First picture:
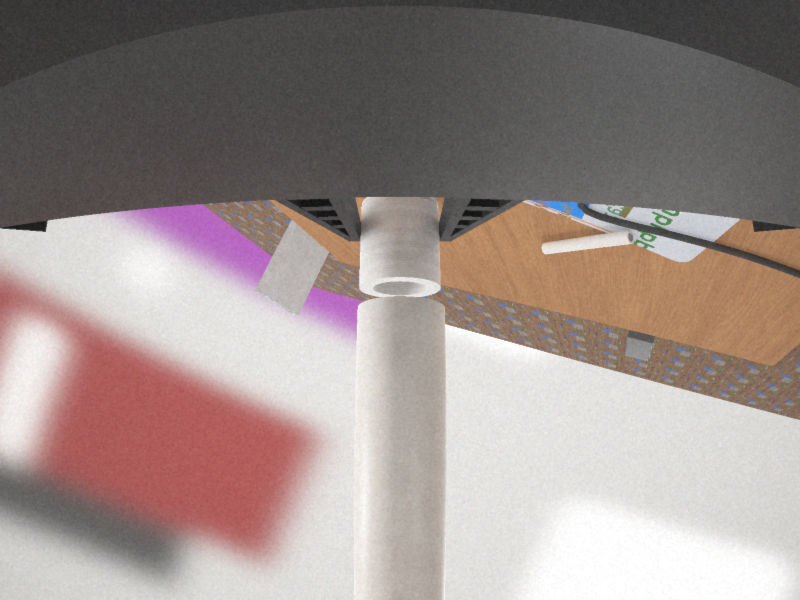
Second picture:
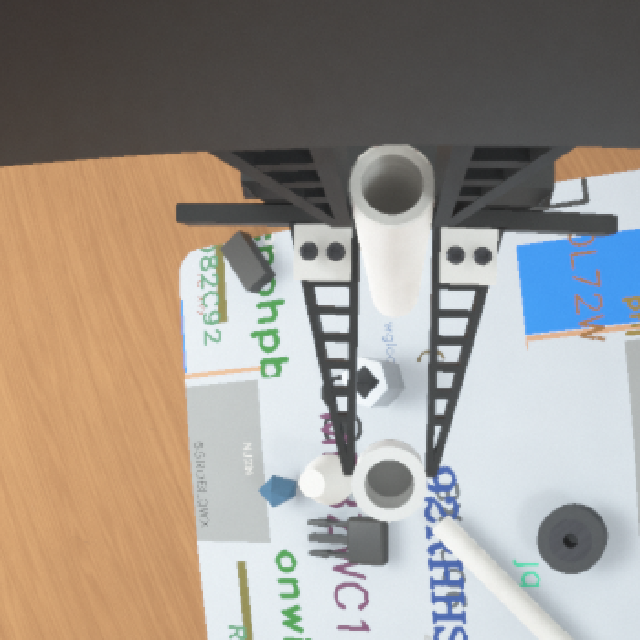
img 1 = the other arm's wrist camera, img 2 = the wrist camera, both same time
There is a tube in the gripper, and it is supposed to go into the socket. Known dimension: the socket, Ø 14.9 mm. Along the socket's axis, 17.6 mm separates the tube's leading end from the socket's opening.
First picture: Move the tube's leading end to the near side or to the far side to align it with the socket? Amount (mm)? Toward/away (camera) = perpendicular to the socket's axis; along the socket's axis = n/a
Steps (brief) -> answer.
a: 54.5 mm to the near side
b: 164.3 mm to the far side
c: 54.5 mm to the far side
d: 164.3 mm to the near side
Tip at (401, 309), socket at (399, 288)
Gap along the axis ≈ 17.6 mm
Pushed straight in, it lands at (401, 198)
Its miss has a component of 83.9 px to the near side
Scale that way ≈ 1.54 px/mm
Offset = 83.9 / 1.54 = 54.5 mm
Answer: c
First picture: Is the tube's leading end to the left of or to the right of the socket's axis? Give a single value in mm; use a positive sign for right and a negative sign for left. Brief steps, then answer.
Tip at (401, 309), socket at (399, 288)
Gap along the axis ≈ 17.6 mm
Pushed straight in, it lands at (401, 198)
Its miss has a component of 1.2 px right
Scale that way ≈ 4.67 px/mm
Offset = 1.2 / 4.67 = 0.3 mm
Answer: 0.3
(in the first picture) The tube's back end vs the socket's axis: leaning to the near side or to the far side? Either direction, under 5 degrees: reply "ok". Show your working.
Tip at (401, 309)
30 mm back along its center line: (400, 522)
If it were straight, that would be at (401, 519)
The difference has a component of 3.4 px to the near side
At about 1.89 px/mm, that's 3.4 / 1.89 = 1.8 mm
Its back end leans asin(1.8 / 30) = 3° that way, so its tip points to the far side
Answer: ok
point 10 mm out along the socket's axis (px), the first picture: (399, 324)
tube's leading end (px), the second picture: (395, 294)
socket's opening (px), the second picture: (389, 484)
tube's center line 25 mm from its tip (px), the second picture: (394, 279)
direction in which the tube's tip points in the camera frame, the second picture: [0.02, 0.08, 1.00]
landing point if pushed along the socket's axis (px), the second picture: (395, 299)
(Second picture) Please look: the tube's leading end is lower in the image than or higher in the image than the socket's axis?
higher
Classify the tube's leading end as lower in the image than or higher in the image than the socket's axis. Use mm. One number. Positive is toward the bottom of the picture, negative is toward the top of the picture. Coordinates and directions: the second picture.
-54.4
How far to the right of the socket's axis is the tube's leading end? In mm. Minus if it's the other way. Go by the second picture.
1.7
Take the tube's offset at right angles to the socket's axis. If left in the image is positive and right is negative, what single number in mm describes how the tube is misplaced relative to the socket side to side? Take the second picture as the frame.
-1.7 mm
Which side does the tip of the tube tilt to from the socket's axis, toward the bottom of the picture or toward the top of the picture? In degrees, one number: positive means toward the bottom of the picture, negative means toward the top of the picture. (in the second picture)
3
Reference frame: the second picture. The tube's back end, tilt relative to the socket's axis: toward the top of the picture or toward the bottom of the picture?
up
